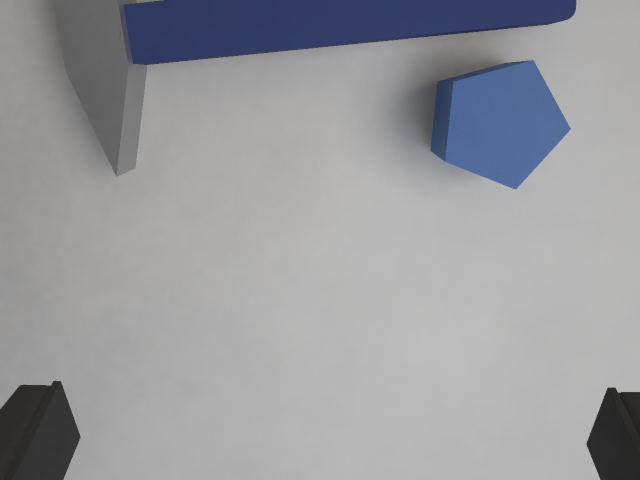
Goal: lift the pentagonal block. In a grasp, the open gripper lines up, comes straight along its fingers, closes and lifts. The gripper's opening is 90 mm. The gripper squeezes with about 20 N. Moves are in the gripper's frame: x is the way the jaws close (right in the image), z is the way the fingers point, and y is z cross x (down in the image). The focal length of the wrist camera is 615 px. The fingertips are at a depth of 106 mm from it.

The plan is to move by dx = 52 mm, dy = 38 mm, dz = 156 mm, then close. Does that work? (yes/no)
no

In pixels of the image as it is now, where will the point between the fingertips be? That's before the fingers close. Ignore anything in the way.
(458, 174)

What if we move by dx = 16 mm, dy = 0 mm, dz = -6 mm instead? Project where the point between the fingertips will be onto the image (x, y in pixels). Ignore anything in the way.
(428, 444)

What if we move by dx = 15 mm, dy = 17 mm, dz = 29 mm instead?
(400, 362)

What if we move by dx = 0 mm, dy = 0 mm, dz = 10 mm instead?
(331, 370)

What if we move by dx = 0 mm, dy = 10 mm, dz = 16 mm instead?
(331, 381)

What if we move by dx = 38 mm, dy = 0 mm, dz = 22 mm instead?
(522, 326)
